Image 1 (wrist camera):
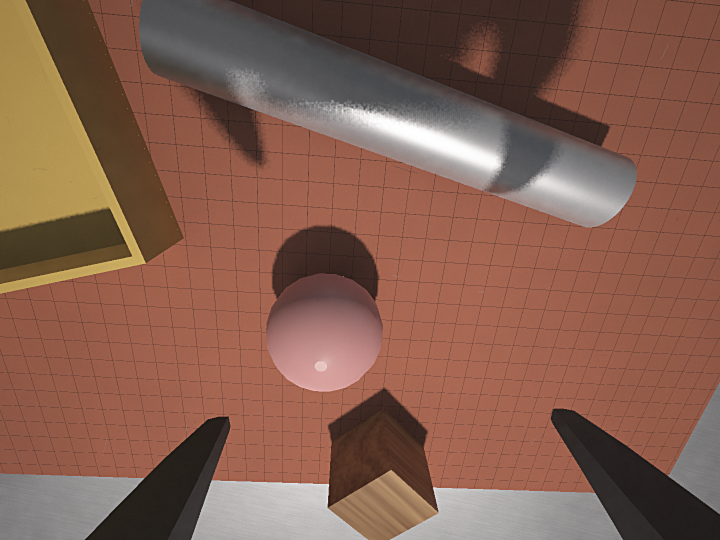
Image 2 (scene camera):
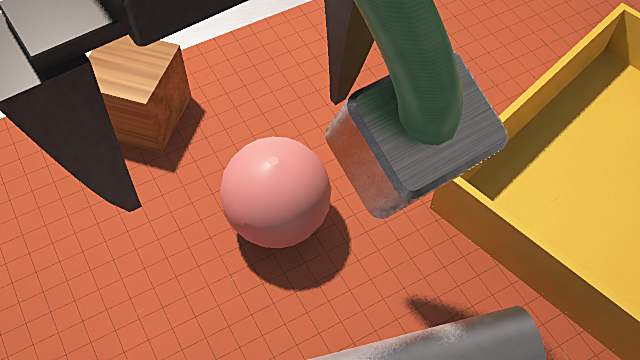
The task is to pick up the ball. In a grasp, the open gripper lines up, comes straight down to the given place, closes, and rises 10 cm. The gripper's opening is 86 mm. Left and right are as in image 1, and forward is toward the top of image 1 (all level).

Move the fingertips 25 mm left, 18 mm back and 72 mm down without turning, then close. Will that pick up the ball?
Yes.

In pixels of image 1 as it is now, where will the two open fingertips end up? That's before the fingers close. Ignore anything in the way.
(228, 334) and (412, 331)

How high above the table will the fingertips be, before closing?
32 mm

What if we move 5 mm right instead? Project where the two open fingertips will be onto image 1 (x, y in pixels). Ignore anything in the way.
(249, 421) and (570, 413)

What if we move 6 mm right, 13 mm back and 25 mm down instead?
(274, 395) and (524, 389)
